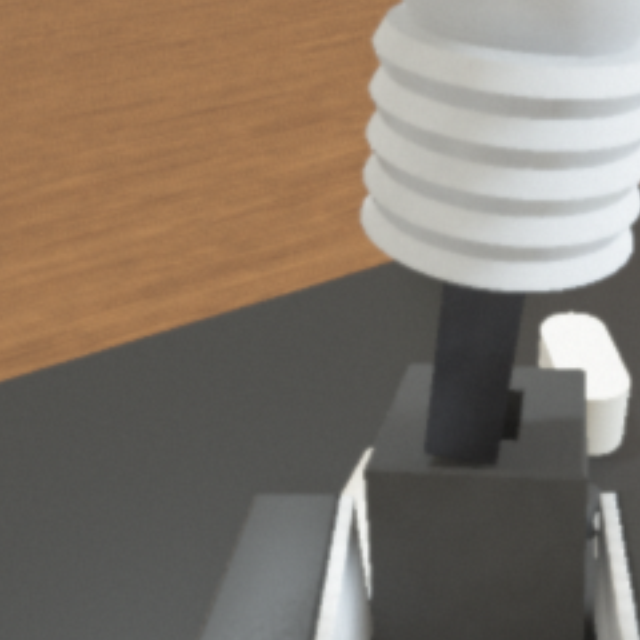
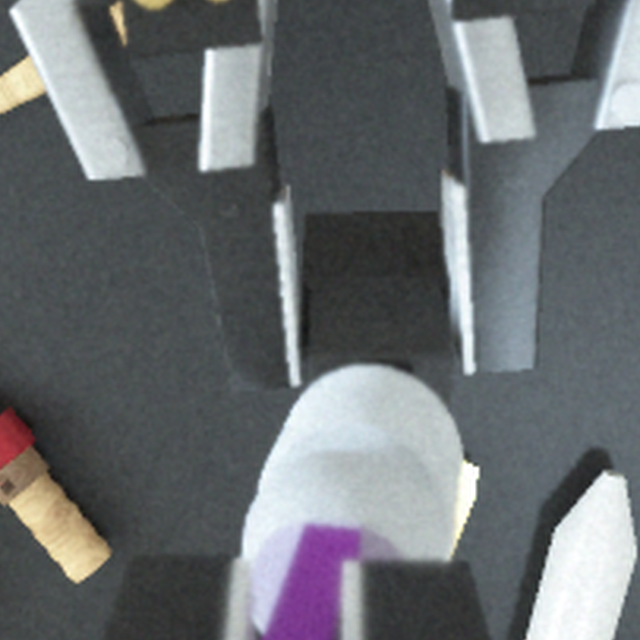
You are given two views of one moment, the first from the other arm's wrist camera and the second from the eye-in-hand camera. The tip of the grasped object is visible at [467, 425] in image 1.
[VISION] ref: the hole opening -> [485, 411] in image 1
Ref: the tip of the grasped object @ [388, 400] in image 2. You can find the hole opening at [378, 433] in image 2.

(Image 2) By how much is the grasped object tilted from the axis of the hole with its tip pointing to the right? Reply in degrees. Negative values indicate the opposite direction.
+8
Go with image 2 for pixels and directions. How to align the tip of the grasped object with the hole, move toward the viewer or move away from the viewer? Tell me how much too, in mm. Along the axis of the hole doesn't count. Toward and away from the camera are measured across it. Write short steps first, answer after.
Image 2: tip at [388, 400], hole at [378, 433]
Image 1: tip at [467, 425], hole at [485, 411]
Let g be the gap along the axis, d the offset away from image 2's camera, and s the offset to the right in image 2
s ≈ 1.6 mm
In image 2 it looks -4.2 mm out along the axis: 0.53 g + 0.85 d - 0.01 s = -4.2
In image 1 it looks -1.2 mm out along the axis: 0.91 g + 0.42 d = -1.2
Solving: g = 1.3 mm, d = -5.8 mm
Final answer: 5.8 mm away
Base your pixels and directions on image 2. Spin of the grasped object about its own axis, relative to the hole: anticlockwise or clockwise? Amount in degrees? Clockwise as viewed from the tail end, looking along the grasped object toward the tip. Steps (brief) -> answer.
Across its tip, its midline runs from [366, 399] to [411, 402]
Matched to the hole, that would run from [366, 399] to [411, 402]
So it's rolled about 0°
Final answer: 0°
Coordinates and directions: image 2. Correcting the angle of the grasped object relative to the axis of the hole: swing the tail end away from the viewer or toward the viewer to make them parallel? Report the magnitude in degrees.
9° away
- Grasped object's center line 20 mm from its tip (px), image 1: [497, 212]
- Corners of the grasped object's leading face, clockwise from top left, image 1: [442, 388], [505, 399], [494, 466], [425, 453]
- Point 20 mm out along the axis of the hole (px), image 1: [483, 199]
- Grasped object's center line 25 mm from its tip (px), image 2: [364, 484]
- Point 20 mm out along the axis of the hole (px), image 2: [384, 522]
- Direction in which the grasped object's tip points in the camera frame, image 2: [0.23, -0.34, 0.91]
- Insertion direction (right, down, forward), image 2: [0.08, -0.48, 0.87]
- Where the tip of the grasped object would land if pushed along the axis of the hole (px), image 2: [388, 395]
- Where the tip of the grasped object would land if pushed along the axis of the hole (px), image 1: [467, 438]
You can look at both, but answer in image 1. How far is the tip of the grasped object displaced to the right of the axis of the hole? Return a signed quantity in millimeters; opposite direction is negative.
-1.7
